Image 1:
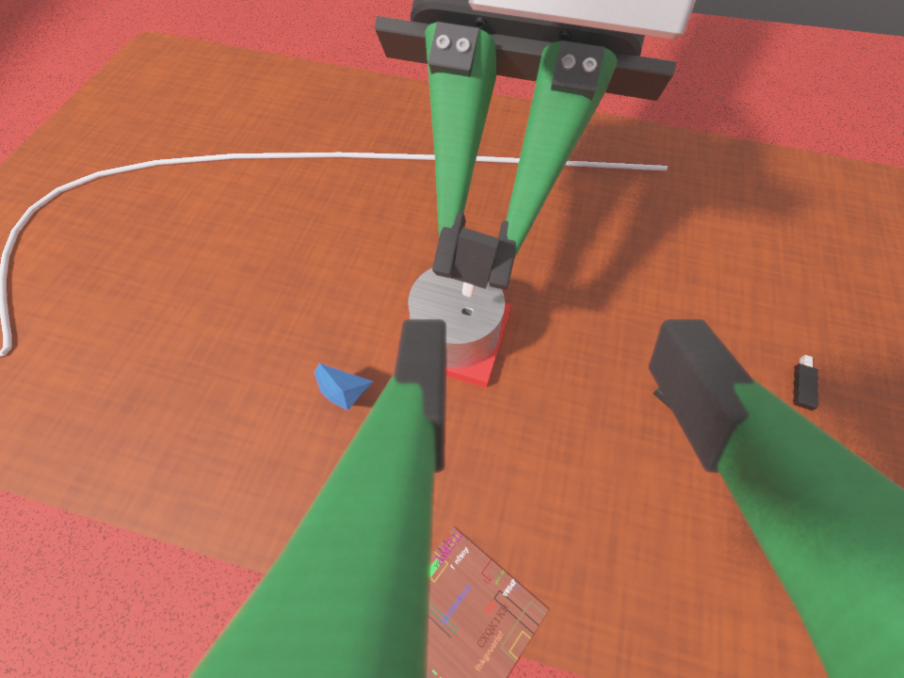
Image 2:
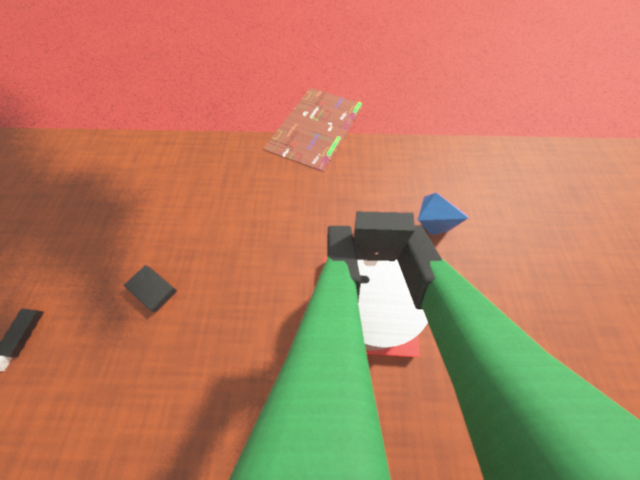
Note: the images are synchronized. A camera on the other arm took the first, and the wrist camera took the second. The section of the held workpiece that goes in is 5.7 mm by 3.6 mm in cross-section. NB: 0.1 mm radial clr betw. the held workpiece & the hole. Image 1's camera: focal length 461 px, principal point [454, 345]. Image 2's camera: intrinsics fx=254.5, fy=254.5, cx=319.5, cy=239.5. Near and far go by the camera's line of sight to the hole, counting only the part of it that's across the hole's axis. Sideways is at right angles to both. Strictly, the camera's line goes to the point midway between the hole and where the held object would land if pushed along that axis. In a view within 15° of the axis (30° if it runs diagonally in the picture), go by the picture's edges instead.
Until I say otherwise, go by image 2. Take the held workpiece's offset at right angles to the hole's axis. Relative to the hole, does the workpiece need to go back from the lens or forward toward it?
Forward toward the lens, 1.3 mm.
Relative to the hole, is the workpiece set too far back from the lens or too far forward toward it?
Too far back from the lens, 1.3 mm.
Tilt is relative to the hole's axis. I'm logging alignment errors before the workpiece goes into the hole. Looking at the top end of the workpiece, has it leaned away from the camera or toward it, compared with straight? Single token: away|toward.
toward
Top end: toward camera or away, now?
toward
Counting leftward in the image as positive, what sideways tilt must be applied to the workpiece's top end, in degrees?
-2°
